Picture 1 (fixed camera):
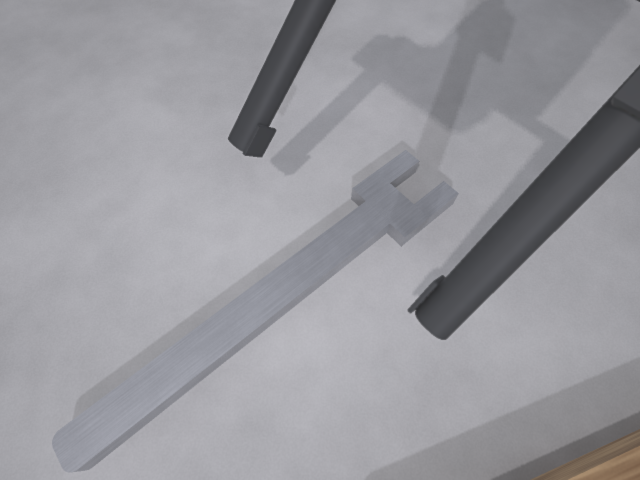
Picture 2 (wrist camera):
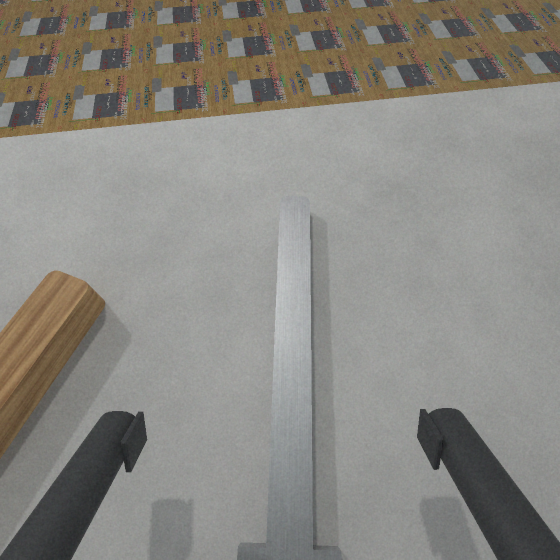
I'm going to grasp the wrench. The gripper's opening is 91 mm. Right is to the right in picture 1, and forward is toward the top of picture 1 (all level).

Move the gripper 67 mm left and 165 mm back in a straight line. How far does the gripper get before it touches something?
All the way
